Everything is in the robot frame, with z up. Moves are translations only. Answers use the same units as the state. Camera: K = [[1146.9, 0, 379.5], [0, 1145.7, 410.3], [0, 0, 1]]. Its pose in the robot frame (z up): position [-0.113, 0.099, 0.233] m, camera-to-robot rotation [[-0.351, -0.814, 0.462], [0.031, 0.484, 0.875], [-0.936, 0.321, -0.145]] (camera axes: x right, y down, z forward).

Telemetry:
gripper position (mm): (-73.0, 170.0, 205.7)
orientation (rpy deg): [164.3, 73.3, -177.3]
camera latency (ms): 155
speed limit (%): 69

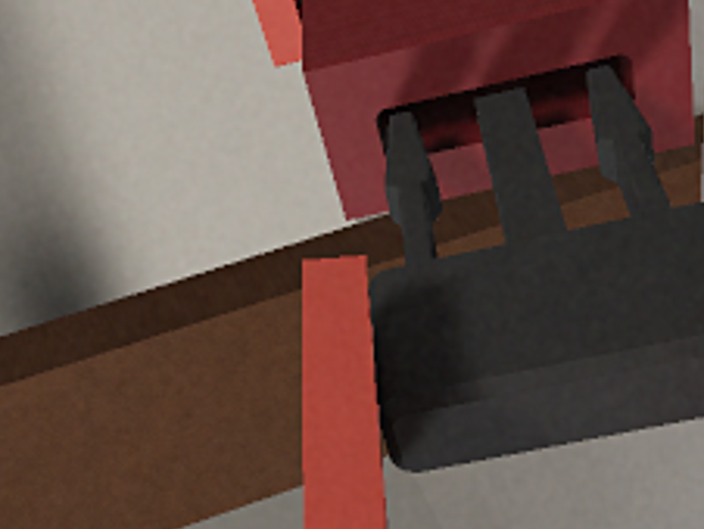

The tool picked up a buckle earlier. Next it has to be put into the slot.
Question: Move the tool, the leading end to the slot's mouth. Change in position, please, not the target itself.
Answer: (0.7, 0.5, -0.7)

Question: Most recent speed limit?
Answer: 69%
